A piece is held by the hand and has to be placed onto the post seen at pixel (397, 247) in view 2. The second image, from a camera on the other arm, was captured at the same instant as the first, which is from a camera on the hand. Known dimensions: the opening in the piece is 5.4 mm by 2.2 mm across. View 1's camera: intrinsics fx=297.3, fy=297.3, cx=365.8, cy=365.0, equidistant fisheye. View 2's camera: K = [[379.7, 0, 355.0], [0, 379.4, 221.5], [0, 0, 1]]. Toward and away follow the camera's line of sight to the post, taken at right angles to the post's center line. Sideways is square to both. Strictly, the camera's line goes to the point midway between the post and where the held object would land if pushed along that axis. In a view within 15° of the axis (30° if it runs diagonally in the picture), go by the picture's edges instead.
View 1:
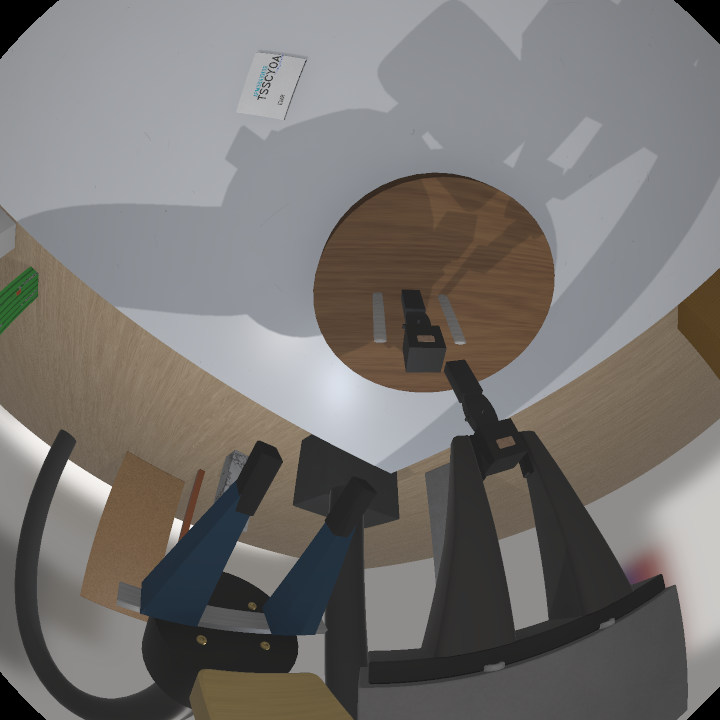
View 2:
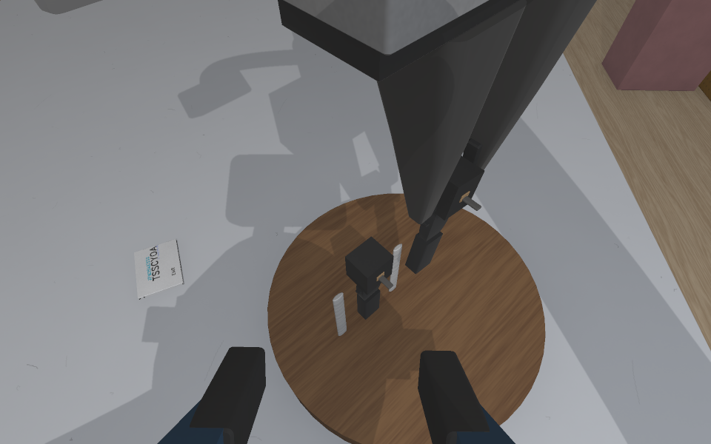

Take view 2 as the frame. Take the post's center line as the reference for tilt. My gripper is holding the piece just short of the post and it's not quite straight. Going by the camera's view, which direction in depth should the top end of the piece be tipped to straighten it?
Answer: Toward the camera
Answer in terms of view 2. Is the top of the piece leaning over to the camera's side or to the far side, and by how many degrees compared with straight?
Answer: To the far side, 8.4 degrees.
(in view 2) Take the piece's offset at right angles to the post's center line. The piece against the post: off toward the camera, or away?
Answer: toward the camera
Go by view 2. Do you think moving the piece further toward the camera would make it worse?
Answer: Yes
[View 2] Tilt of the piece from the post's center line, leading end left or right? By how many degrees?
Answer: left, 6.3°
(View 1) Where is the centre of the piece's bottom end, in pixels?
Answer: (454, 365)
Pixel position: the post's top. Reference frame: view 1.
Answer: (460, 343)
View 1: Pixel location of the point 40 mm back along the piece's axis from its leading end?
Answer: (494, 442)
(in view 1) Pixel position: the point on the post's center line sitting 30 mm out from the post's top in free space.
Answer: (480, 398)
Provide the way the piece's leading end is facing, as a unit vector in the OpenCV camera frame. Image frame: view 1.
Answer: [-0.18, -0.68, 0.71]
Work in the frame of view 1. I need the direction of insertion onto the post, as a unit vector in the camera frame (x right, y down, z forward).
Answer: [0.00, -0.68, 0.73]
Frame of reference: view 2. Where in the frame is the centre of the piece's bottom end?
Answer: (417, 264)
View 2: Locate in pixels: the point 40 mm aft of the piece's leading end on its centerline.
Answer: (446, 190)
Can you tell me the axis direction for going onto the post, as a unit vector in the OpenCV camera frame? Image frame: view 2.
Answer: [0.02, 0.59, 0.81]
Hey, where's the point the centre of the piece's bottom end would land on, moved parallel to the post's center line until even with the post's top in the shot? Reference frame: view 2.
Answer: (417, 265)
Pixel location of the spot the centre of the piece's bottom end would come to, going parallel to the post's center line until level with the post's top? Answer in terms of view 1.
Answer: (453, 363)
